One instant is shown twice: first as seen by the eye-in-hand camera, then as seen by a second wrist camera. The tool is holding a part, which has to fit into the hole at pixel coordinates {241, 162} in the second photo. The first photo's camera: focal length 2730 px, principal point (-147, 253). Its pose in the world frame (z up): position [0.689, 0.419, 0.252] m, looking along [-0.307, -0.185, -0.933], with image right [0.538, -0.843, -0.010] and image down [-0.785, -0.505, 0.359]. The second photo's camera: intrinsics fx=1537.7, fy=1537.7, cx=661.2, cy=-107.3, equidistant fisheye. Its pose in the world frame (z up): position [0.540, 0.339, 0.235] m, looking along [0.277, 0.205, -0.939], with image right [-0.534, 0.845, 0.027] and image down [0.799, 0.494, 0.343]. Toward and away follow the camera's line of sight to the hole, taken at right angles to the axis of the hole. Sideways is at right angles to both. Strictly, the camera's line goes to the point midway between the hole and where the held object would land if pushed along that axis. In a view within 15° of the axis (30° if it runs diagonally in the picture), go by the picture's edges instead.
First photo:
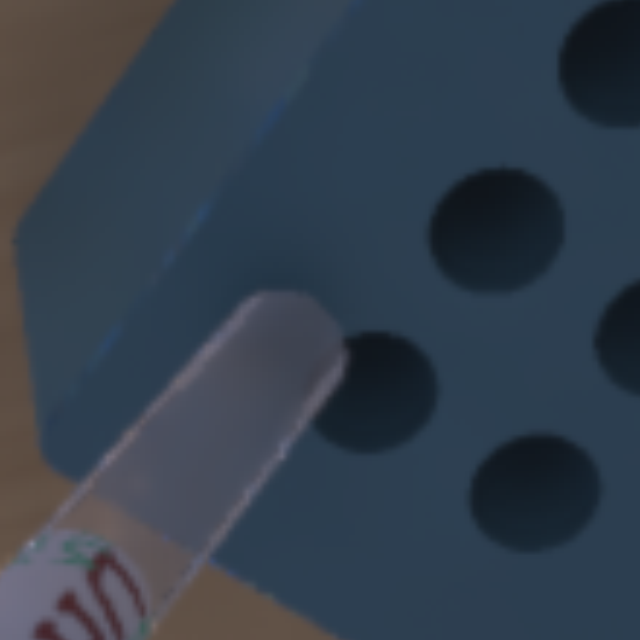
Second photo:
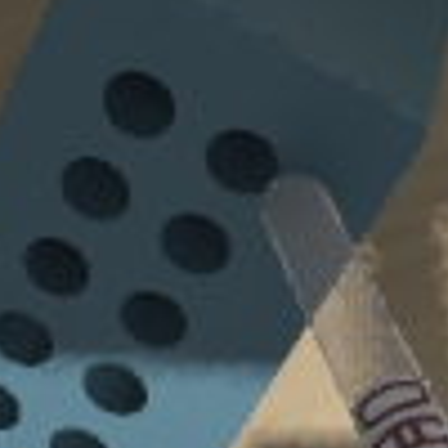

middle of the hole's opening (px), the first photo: (371, 393)
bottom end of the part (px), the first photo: (289, 343)
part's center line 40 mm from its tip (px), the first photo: (90, 588)
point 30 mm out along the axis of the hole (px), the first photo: (456, 599)
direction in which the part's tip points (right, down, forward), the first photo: [0.41, -0.31, 0.85]
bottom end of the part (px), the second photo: (293, 201)
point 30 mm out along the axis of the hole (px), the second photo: (182, 305)
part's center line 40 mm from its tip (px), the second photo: (388, 398)
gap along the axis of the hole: 1.7 mm
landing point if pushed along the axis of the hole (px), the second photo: (295, 194)
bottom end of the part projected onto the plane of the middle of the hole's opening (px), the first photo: (286, 333)
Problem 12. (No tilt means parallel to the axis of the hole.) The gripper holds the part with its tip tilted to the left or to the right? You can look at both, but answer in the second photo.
The tip is tilted to the left.
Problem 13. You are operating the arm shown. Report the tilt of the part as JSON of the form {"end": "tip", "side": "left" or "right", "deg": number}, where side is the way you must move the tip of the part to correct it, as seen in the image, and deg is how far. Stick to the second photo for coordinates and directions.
{"end": "tip", "side": "right", "deg": 21.9}
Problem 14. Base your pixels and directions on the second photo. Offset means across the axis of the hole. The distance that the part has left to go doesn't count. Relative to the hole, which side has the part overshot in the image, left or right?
Right
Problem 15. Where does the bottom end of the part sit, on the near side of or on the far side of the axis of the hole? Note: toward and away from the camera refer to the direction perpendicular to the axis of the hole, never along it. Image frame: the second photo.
far side
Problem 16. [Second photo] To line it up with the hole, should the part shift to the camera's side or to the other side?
the camera's side
